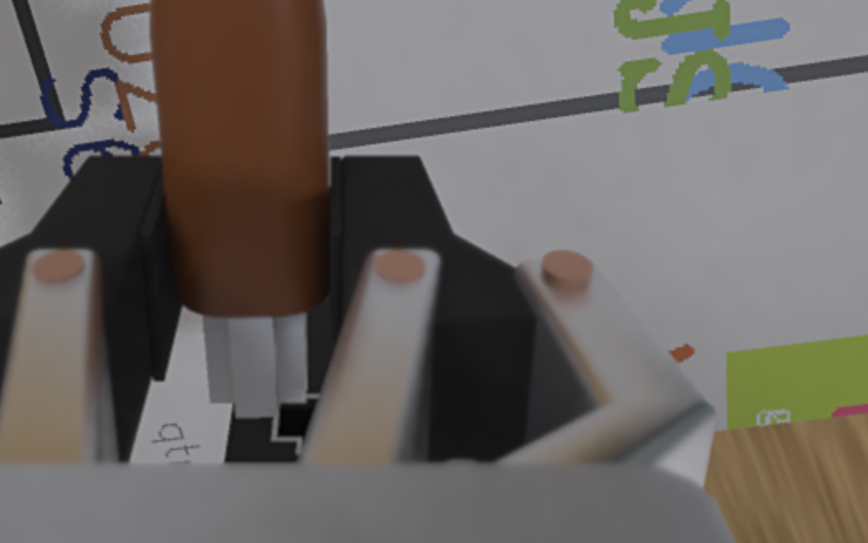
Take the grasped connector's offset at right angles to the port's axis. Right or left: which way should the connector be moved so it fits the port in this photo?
right
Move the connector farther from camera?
Yes
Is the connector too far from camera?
No
